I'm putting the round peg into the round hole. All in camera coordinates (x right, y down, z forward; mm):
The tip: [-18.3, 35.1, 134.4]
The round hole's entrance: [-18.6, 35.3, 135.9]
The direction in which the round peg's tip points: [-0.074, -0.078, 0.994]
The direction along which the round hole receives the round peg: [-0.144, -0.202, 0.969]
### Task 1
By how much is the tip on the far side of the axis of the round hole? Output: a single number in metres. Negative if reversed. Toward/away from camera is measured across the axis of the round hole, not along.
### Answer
-0.0005

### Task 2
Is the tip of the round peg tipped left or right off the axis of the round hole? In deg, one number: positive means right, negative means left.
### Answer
+4

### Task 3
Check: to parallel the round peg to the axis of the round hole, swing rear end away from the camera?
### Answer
Yes
